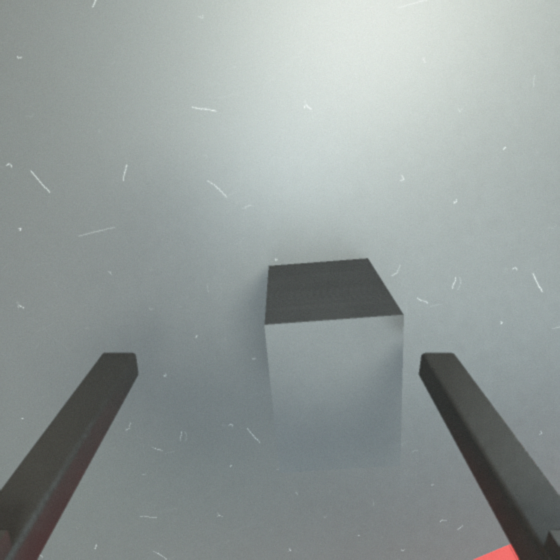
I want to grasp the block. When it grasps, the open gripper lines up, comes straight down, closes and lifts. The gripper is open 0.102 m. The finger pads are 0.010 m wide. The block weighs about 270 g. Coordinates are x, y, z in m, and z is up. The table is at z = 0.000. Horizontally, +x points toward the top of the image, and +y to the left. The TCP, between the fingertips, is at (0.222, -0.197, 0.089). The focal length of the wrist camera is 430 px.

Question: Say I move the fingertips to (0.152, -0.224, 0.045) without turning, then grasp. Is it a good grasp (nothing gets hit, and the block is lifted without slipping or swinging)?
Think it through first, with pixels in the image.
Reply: Open fingertips: (231, 433) and (427, 433)
Their height above the table: 0.045 m
Way in: clear.
The fingers overlap it by 0.028 m from their tips.
They meet a corner or a slope.
That's too steep for friction to hold.
Answer: No
